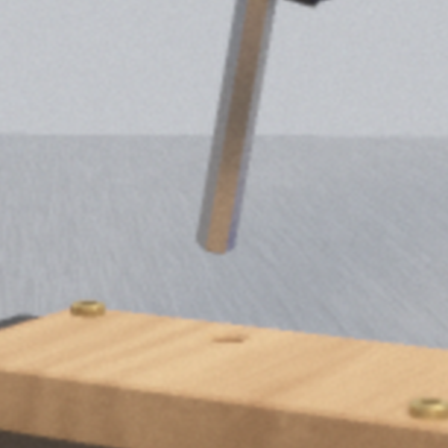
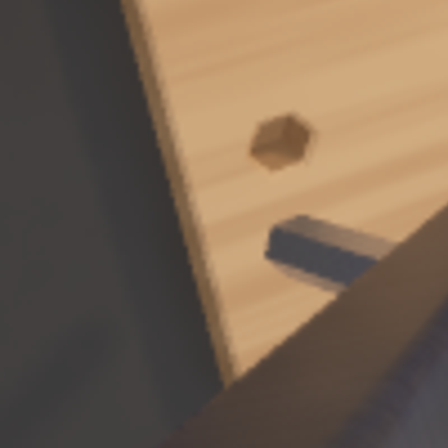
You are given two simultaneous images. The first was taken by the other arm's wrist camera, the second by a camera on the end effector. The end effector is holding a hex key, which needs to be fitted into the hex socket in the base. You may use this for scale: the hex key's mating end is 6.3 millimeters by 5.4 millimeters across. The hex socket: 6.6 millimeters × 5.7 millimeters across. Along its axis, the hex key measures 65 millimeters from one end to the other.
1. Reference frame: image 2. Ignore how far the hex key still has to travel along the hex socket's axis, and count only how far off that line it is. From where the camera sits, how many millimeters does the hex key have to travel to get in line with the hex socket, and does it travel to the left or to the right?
3.9 mm, to the right

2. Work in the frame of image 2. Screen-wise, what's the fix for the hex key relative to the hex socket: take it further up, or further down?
Take it further up on the screen.

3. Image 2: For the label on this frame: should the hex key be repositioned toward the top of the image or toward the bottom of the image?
Top

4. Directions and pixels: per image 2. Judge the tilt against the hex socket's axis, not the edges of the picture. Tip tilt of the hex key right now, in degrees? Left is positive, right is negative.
+7°

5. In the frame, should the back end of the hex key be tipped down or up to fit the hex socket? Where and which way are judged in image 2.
down
